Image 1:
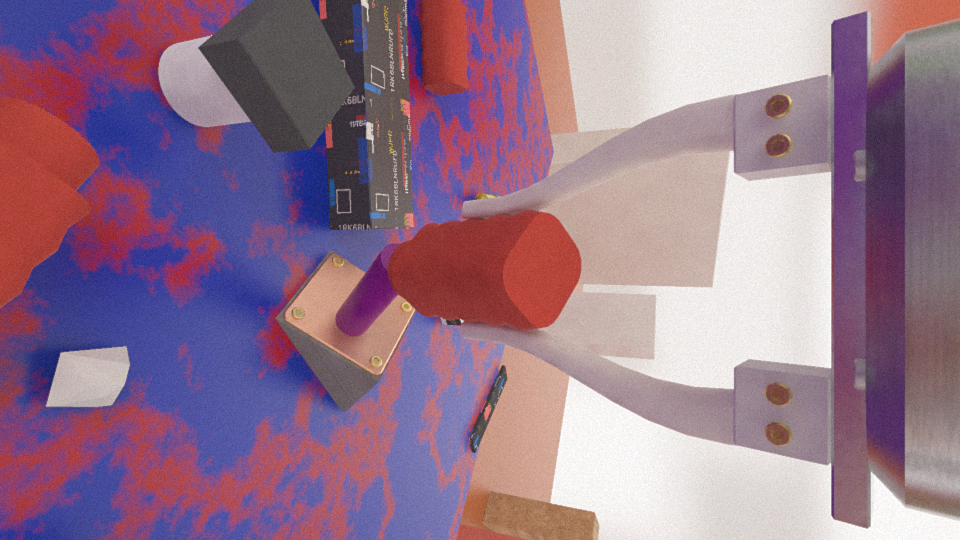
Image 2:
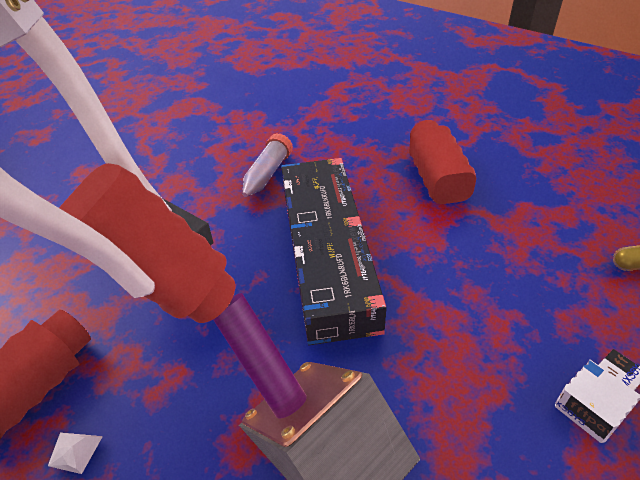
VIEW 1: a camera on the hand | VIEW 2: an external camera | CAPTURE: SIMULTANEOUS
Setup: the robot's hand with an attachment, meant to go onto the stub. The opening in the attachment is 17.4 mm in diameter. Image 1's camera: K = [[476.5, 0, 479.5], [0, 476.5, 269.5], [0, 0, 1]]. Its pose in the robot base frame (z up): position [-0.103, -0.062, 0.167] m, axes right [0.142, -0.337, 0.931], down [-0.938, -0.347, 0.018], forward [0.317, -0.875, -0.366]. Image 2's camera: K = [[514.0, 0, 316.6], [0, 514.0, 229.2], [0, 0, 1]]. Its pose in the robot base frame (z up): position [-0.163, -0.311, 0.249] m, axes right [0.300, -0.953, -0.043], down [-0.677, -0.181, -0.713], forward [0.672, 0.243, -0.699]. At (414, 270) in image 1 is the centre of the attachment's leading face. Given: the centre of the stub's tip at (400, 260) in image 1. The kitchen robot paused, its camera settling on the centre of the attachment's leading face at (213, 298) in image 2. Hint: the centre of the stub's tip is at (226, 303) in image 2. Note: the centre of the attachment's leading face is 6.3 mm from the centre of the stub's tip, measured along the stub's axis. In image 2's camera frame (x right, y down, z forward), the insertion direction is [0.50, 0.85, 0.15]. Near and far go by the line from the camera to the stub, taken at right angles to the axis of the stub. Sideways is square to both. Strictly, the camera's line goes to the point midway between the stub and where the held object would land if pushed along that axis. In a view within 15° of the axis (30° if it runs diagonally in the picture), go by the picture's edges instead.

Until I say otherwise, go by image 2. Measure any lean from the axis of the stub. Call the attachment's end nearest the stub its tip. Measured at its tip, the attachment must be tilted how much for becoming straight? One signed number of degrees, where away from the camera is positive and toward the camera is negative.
-27°

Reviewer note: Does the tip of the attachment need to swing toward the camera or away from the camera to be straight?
The tip needs to swing 27° toward the camera.
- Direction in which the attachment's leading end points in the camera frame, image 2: [0.52, 0.60, 0.60]
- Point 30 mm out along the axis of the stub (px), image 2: (190, 247)
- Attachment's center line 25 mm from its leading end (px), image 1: (451, 270)

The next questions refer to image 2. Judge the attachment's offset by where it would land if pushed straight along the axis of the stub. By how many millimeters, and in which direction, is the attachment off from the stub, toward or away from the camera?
7.4 mm toward the camera

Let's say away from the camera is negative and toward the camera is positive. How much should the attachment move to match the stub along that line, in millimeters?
-7.4 mm

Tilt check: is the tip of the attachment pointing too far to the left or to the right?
right
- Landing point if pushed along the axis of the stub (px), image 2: (221, 310)
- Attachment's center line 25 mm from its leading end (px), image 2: (173, 266)
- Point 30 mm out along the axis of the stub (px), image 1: (433, 219)
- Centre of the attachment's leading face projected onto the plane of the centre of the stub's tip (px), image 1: (407, 277)

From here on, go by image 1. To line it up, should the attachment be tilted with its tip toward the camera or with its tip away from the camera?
Tilt it 20° with its tip toward the camera.

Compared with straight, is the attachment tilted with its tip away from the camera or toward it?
It's tilted with its tip away from the camera.

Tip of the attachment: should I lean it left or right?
Right.

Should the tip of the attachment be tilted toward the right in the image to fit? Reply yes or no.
yes
